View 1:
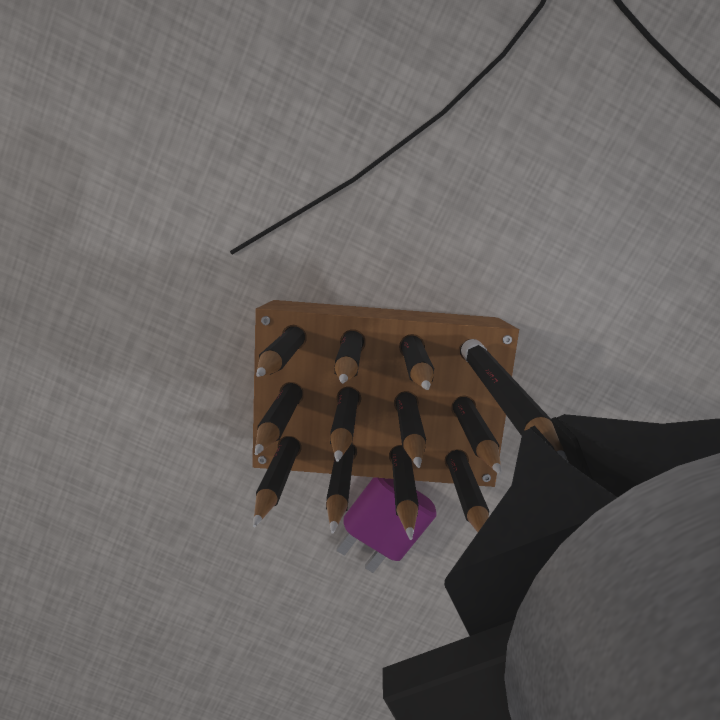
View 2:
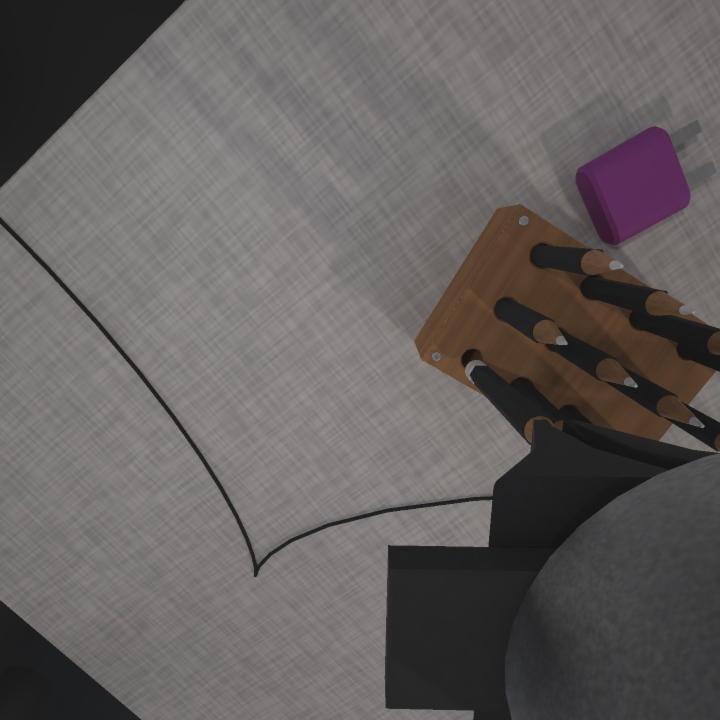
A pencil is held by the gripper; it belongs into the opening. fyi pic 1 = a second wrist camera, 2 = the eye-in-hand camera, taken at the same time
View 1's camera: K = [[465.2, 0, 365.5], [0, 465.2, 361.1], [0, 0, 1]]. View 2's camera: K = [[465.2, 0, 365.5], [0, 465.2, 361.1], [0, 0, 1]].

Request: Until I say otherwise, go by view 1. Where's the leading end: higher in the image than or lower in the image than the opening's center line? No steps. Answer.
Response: Higher
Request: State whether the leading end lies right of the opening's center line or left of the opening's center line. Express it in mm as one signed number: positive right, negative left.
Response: -1
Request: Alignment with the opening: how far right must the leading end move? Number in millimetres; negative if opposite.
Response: 1
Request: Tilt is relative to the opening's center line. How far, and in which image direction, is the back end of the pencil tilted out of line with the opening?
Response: 2° to the right
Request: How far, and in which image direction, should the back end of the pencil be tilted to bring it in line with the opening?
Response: 2° to the left
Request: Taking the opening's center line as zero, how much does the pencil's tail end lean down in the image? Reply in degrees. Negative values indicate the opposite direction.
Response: 4
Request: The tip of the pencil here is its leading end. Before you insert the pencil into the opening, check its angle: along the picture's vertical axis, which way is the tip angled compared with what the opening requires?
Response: Up
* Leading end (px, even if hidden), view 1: [471, 349]
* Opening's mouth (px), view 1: [471, 351]
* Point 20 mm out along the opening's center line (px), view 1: [479, 360]
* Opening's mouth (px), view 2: [472, 360]
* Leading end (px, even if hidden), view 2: [475, 370]
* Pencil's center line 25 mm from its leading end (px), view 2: [487, 381]
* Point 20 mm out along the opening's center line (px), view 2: [481, 371]
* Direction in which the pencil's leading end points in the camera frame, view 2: [0.01, -0.19, 0.98]
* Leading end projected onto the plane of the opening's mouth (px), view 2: [472, 365]
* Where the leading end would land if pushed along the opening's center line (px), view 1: [468, 346]
